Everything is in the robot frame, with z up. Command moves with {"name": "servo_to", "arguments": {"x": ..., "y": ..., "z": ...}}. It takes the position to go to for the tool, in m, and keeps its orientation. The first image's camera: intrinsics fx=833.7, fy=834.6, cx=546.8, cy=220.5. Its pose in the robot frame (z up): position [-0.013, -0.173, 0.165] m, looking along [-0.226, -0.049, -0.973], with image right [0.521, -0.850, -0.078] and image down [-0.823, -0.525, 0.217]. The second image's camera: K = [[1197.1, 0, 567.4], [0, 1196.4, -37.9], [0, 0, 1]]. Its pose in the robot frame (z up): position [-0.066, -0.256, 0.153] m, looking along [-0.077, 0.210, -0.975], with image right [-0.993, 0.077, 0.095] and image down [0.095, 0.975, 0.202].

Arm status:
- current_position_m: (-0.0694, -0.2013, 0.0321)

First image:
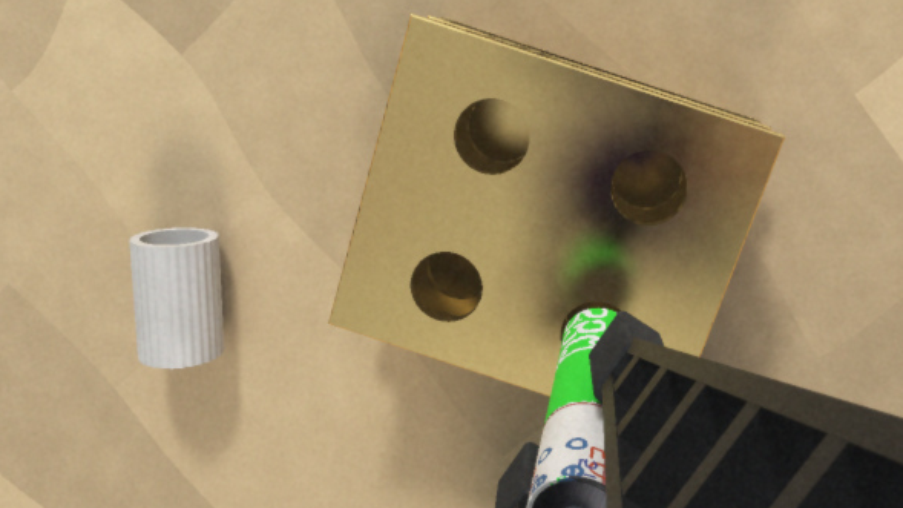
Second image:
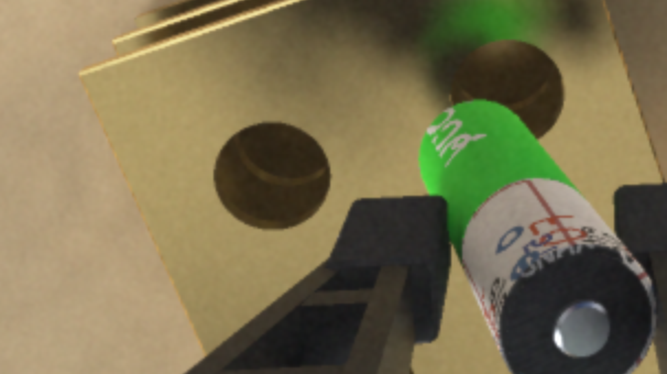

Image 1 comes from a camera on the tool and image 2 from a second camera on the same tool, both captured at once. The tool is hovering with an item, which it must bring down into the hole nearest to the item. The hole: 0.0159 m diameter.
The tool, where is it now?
(-0.0694, -0.2013, 0.0321)
